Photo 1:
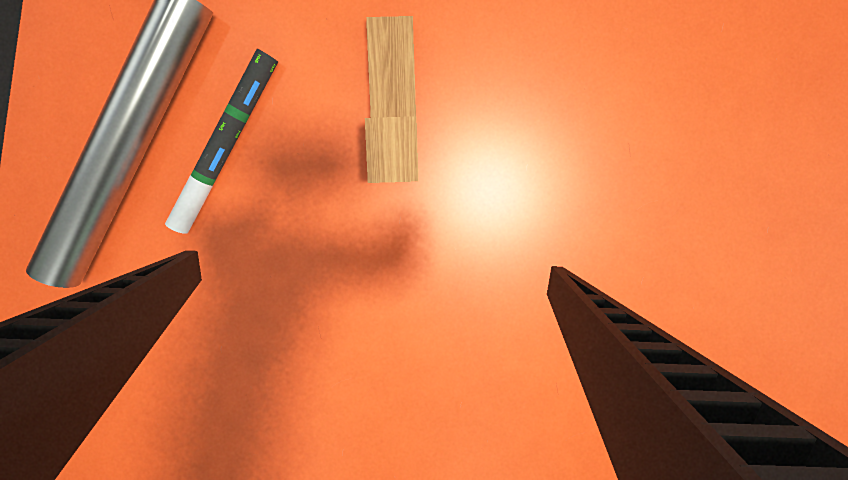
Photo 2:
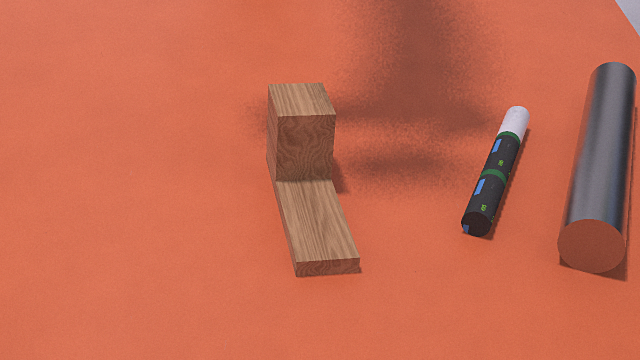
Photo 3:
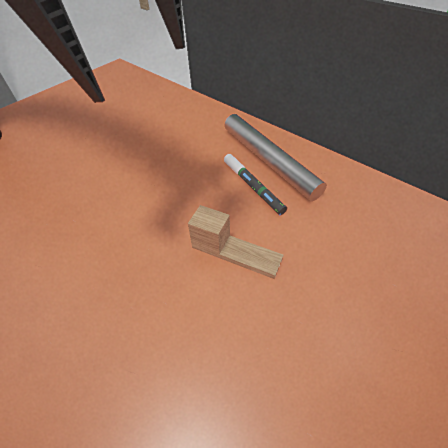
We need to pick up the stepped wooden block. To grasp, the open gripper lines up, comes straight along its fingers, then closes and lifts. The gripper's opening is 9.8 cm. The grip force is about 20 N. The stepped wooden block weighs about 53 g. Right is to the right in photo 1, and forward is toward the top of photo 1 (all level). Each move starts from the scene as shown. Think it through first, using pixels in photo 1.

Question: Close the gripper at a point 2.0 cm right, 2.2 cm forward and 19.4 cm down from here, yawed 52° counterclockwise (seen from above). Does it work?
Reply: Open fingertips: (382, 239) and (474, 131)
Their height above the table: 2.3 cm
Way in: clear.
Between the pads: nothing. They close 0.3 cm to the side of it.
Answer: No.

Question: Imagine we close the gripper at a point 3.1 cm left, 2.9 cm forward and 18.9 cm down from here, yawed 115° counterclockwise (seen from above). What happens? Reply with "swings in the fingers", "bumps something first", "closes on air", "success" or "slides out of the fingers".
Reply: Open fingertips: (324, 108) and (382, 242)
Their height above the table: 2.7 cm
Way in: clear.
The fingers overlap it by 2.6 cm from their tips.
They meet a corner or a slope.
That's too steep for friction to hold.
Answer: slides out of the fingers

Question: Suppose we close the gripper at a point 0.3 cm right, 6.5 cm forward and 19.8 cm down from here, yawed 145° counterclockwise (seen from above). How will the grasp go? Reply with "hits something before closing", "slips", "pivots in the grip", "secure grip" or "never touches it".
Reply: Open fingertips: (346, 77) and (458, 167)
Their height above the table: 1.9 cm
Way in: clear.
The fingers overlap it by 3.3 cm from their tips.
They meet a corner or a slope.
That's too steep for friction to hold.
Answer: slips

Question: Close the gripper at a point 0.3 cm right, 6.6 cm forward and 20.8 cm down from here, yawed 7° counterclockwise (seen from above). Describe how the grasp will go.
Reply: Open fingertips: (335, 128) and (473, 118)
Their height above the table: 0.8 cm
Way in: clear.
The fingers overlap it by 4.6 cm from their tips.
Width at the pads: 3.2 cm
Once gripped, the pads press on it head-on.
Weight: about 53 g
Center of mass: (393, 131)
The pads can hold that.
Answer: It's held firmly, and lifts cleanly.

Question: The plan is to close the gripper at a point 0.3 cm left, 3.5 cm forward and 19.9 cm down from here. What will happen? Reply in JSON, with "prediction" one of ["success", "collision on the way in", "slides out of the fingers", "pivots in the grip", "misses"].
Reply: Open fingertips: (325, 164) and (465, 171)
Their height above the table: 1.7 cm
Way in: clear.
The fingers overlap it by 3.6 cm from their tips.
Width at the pads: 3.2 cm
Once gripped, the pads press on it head-on.
Weight: about 53 g
Center of mass: (393, 131)
The pads can hold that.
Answer: {"prediction": "success"}
